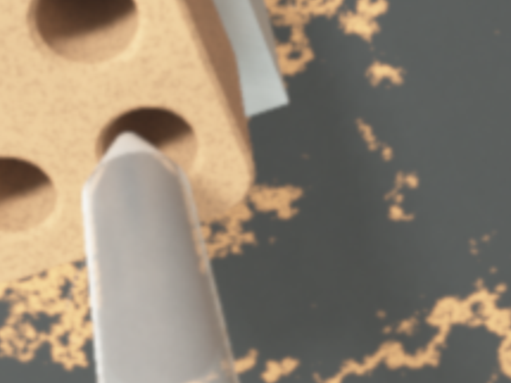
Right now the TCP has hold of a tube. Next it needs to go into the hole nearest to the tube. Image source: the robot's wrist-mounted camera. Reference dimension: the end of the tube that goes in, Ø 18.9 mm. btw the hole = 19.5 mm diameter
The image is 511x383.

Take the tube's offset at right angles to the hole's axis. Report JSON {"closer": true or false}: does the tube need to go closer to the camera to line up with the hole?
{"closer": false}
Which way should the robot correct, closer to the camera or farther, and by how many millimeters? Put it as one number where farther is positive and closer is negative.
+7.7 mm
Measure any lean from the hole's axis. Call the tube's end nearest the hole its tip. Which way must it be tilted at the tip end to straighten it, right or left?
right
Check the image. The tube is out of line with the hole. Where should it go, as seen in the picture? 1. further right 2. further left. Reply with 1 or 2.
1
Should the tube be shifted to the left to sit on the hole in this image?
No
